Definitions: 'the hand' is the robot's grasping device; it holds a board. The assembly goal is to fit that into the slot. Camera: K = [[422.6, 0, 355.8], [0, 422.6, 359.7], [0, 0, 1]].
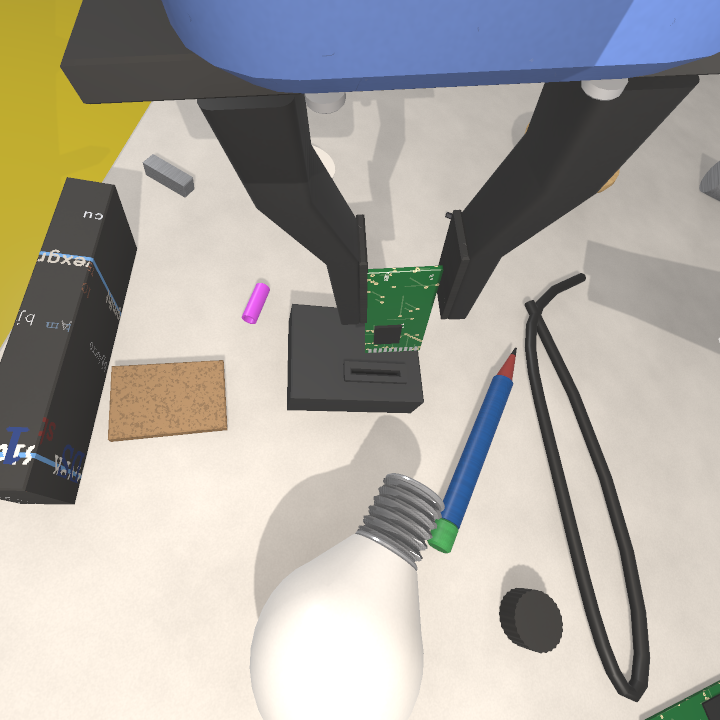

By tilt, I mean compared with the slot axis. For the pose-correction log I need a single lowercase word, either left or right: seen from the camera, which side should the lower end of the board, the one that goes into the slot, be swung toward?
left
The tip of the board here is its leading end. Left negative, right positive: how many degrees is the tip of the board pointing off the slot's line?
15°
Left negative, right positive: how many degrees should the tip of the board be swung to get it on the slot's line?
-15°
